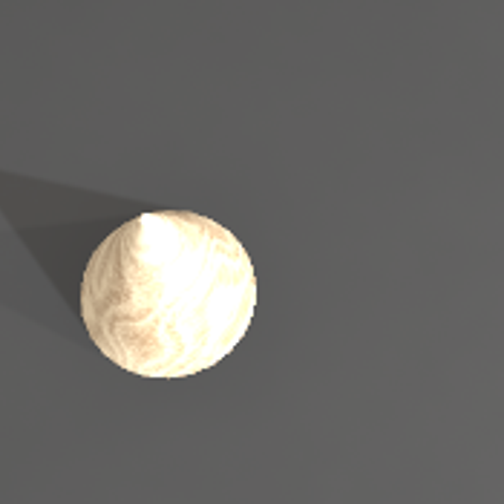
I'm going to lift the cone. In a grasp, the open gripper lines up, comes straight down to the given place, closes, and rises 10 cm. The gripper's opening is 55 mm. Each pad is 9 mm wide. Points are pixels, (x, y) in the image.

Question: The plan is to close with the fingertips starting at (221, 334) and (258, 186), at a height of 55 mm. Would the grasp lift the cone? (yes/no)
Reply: no
